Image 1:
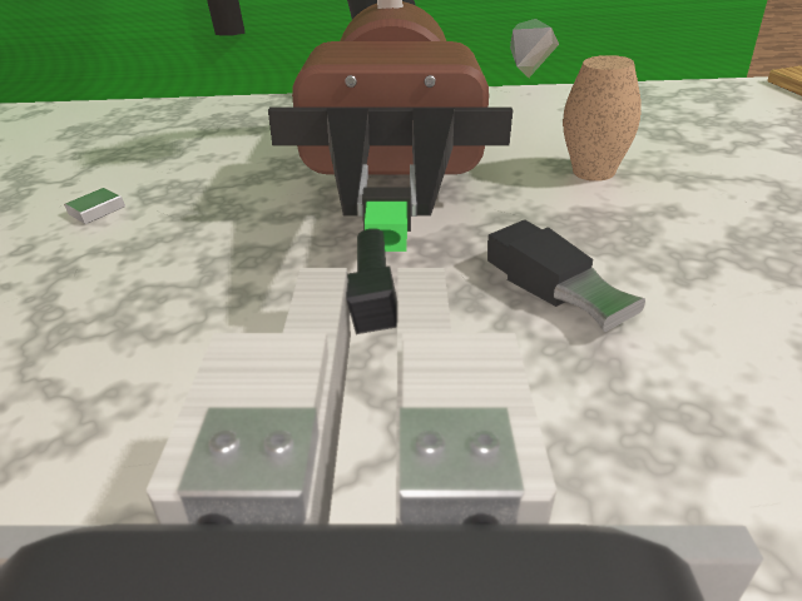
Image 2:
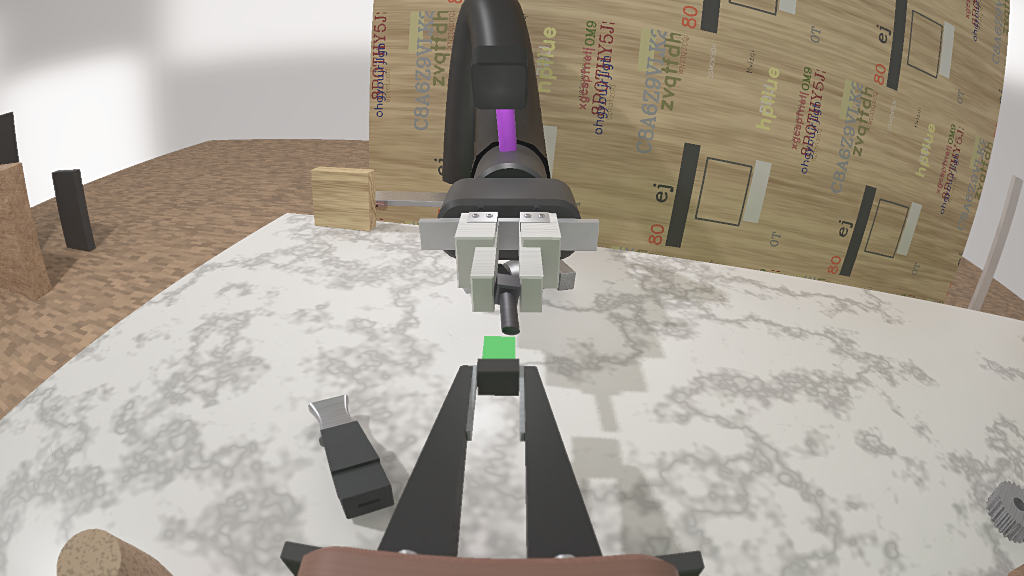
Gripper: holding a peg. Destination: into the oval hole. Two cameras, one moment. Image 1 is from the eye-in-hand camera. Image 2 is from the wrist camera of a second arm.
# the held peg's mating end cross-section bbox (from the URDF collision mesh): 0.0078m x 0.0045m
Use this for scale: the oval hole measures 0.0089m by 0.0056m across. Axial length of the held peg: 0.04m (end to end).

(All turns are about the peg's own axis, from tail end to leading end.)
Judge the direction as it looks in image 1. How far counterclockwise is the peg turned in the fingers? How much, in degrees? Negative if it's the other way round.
+10
